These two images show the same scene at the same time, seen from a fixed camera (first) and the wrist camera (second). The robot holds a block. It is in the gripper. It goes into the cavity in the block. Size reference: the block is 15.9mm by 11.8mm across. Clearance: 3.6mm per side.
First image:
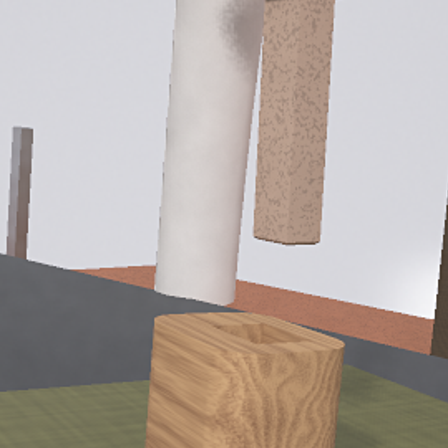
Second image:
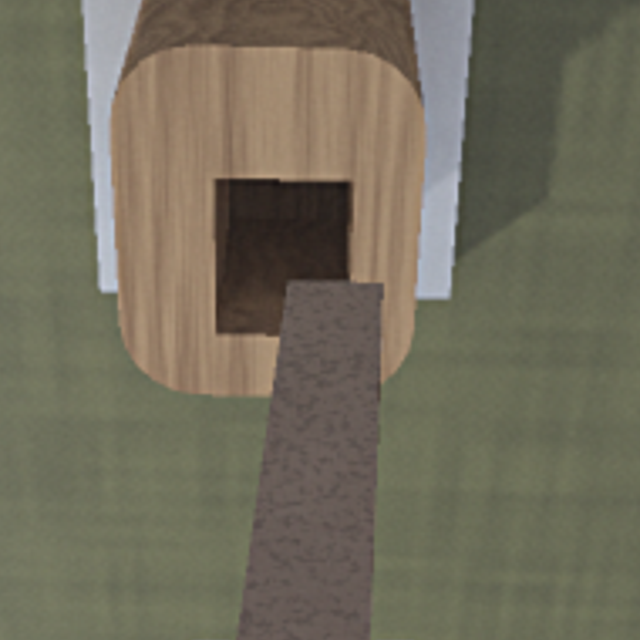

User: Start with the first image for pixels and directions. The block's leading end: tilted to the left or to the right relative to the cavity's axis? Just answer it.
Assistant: right

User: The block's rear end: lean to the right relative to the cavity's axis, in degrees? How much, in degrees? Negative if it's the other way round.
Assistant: -2

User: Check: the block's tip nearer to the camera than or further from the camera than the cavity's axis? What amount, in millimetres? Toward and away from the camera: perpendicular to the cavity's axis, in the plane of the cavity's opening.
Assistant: 6 mm further

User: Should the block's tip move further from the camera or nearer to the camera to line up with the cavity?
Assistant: nearer

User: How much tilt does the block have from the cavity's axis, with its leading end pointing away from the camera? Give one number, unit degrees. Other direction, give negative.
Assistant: 2

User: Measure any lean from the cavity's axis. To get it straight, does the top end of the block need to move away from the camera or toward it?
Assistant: Away

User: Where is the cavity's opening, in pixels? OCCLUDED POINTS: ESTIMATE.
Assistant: (260, 333)

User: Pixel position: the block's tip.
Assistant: (285, 241)

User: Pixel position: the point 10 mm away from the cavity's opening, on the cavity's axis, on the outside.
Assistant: (263, 298)

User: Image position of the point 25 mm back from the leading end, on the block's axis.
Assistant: (290, 154)

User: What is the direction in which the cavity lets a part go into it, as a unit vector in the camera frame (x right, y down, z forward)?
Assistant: [-0.08, 0.99, 0.11]

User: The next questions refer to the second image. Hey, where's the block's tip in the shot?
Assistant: (335, 337)

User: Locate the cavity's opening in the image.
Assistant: (283, 260)

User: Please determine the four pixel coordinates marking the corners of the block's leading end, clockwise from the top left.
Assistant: (295, 284), (376, 285), (373, 388), (295, 386)

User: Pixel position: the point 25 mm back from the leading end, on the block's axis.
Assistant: (326, 436)

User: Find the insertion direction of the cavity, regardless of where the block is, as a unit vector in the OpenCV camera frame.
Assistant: [0.01, -0.63, 0.78]

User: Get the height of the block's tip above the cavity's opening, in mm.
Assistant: 26

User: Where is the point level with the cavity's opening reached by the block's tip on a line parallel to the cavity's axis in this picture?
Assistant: (334, 251)

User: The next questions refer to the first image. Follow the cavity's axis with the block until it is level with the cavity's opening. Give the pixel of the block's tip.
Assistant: (277, 331)
